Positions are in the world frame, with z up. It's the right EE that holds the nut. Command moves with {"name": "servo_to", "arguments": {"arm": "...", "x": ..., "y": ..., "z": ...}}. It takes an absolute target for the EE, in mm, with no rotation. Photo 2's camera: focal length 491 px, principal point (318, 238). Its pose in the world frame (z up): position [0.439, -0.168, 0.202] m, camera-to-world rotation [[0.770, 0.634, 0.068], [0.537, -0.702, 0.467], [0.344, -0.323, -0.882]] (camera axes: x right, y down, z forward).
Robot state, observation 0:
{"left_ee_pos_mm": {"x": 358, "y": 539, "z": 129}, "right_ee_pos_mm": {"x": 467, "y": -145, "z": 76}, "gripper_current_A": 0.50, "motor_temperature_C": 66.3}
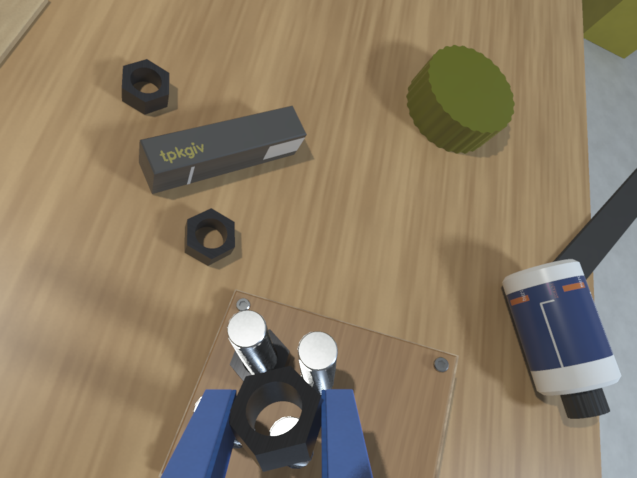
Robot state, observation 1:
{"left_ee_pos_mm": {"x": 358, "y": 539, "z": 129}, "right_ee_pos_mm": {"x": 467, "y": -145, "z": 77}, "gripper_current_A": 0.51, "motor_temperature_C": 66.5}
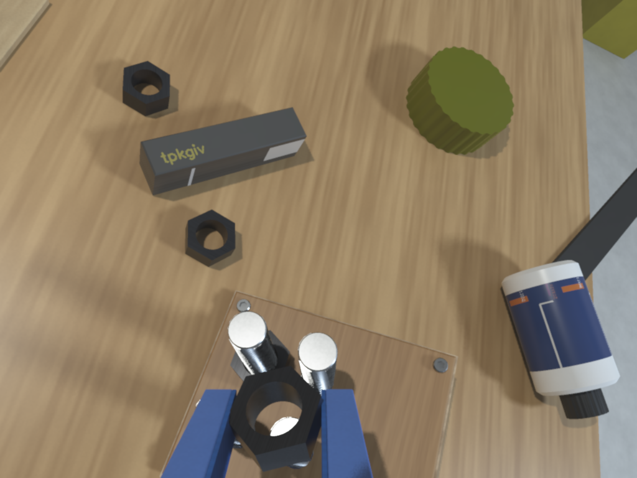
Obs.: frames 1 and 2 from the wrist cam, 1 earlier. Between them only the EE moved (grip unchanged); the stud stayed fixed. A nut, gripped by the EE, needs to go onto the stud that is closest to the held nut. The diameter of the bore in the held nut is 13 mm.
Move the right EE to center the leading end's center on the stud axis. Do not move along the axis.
{"name": "servo_to", "arguments": {"arm": "right", "x": 469, "y": -146, "z": 78}}

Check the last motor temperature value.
66.5 C

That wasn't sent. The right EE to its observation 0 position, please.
{"name": "servo_to", "arguments": {"arm": "right", "x": 467, "y": -145, "z": 76}}
